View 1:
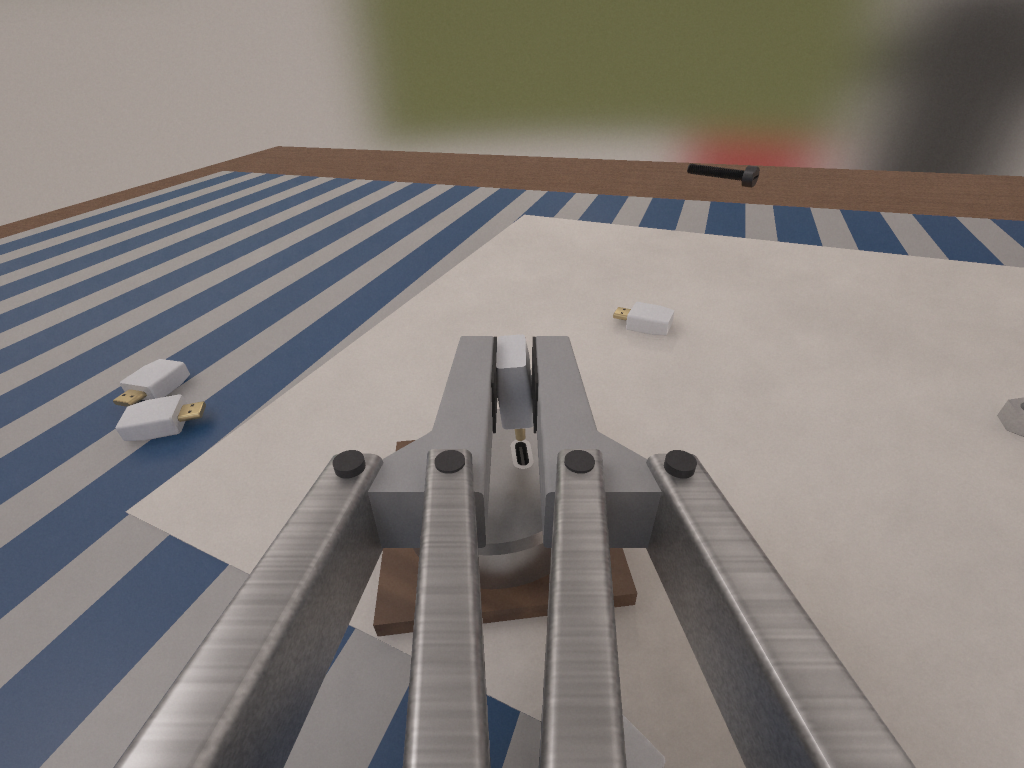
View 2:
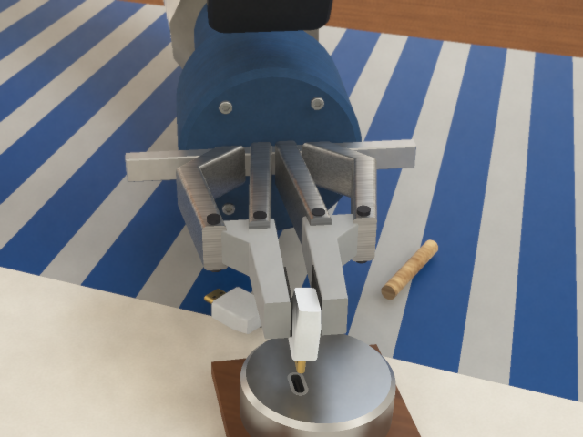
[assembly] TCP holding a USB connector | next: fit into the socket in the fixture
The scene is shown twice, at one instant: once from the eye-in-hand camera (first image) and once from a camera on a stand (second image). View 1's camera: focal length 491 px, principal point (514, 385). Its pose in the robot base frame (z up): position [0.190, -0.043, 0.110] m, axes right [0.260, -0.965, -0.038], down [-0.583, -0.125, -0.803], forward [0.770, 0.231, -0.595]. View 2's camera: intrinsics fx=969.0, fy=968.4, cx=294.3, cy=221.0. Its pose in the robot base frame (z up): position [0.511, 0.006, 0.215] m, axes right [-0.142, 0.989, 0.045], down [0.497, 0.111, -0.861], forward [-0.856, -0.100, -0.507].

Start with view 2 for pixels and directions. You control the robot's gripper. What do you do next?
Swing the USB connector's rear end 3° to the left and 2° toward the viewer, pivoting on its bottom. Turn it 6° anticlockwise, as seen from its rear end. Move the USB connector 1 mm away from the viewer. Then slide it straight in.
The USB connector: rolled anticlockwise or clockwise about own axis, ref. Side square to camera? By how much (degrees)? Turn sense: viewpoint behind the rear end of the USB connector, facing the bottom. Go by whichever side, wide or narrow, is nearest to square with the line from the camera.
12° anticlockwise
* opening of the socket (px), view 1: (521, 453)
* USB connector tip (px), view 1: (520, 430)
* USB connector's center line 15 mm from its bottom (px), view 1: (515, 383)
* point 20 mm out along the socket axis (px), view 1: (519, 392)
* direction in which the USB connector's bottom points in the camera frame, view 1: [0.09, 0.78, 0.62]
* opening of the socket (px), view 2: (297, 383)
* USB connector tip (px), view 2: (299, 365)
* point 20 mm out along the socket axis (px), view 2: (300, 331)
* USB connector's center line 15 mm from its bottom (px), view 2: (304, 325)
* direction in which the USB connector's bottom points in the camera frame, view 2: [-0.10, 0.88, 0.47]
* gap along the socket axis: 8 mm
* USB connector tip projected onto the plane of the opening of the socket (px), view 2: (298, 384)
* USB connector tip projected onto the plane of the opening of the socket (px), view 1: (521, 451)
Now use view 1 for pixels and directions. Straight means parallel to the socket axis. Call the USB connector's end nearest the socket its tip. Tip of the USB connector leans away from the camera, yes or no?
Yes
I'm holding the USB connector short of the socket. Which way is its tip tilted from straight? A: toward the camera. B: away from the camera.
B
